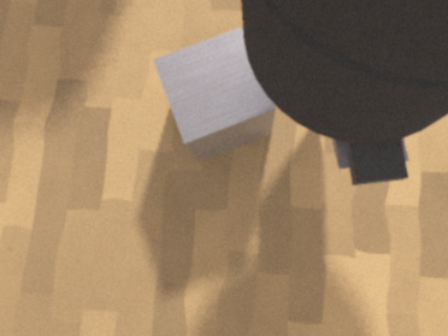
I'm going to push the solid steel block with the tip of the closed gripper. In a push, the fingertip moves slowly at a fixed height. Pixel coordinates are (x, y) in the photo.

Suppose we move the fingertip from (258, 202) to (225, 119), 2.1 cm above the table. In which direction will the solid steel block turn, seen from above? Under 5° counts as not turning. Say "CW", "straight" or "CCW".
straight
